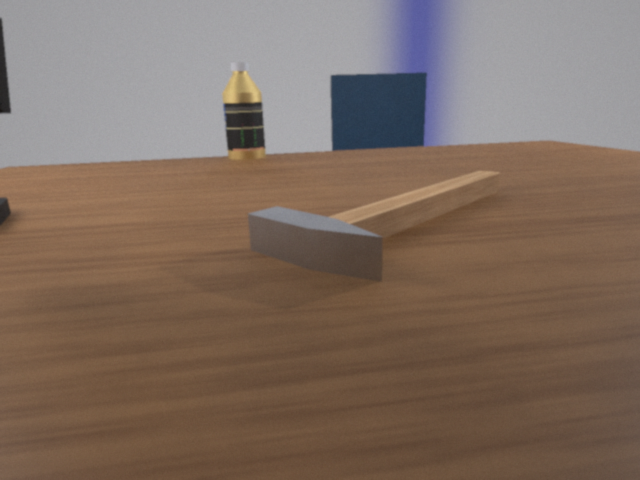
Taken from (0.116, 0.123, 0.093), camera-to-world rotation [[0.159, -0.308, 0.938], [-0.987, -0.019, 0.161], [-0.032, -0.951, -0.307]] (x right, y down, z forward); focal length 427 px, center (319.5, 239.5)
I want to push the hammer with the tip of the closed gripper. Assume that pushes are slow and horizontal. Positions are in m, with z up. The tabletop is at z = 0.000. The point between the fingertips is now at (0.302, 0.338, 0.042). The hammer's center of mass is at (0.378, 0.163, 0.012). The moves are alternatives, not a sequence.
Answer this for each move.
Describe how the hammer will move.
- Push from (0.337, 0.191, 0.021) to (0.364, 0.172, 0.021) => It slides along with almost no turn.
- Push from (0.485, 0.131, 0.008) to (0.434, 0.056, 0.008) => It slides, and turns clockwise by about 35° (seen from above).
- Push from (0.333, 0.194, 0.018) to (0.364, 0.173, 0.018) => It slides along with almost no turn.
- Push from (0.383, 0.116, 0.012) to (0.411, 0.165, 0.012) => It slides, and turns counterclockwise by about 40° (seen from above).
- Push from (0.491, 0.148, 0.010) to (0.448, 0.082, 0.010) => It slides, and turns clockwise by about 20° (seen from above).
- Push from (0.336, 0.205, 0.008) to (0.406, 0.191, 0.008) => It slides, and turns clockwise by about 35° (seen from above).
